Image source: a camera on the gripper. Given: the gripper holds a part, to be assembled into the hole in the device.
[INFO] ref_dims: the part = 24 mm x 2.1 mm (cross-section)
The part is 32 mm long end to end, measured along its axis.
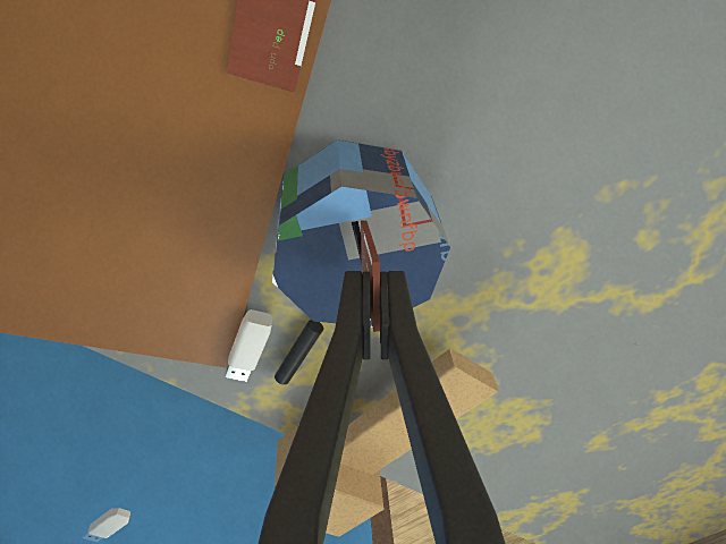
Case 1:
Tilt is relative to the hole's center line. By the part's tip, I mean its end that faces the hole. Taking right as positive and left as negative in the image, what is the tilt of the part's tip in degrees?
-3.1°
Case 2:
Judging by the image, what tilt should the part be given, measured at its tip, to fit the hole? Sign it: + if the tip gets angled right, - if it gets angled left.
3.1°
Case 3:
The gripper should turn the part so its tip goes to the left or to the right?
So the tip goes to the right.
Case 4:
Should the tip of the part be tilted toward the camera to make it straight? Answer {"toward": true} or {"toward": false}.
{"toward": true}
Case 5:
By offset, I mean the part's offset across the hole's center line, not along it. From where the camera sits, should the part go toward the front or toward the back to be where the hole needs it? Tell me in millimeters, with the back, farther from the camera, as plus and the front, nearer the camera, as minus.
+3.1 mm
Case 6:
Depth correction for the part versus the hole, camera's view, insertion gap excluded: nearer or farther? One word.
farther
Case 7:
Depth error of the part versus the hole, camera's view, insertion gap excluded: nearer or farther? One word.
nearer
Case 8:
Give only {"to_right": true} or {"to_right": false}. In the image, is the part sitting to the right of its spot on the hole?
{"to_right": true}
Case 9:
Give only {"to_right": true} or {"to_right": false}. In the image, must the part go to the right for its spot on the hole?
{"to_right": false}
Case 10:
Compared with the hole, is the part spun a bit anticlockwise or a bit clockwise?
clockwise
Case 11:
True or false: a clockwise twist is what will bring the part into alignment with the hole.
False
